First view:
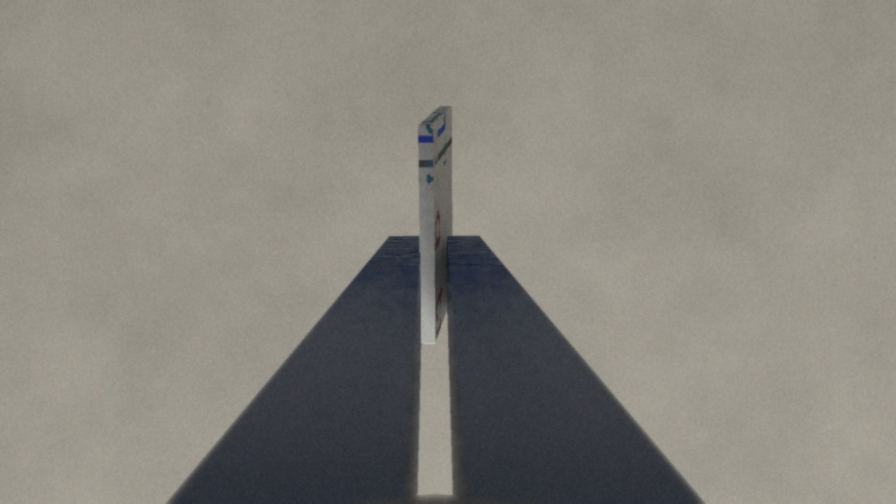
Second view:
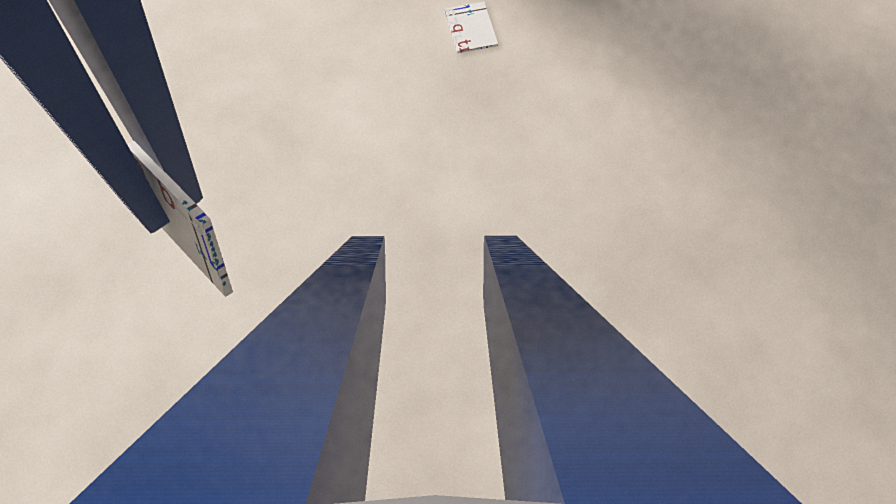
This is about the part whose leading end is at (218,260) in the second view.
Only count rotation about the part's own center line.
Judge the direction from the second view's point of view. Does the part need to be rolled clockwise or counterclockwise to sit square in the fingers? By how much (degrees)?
7.2° counterclockwise
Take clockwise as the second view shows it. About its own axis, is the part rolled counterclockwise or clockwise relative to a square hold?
Clockwise
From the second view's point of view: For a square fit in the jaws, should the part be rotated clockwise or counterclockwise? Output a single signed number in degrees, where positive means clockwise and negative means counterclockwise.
-7.2
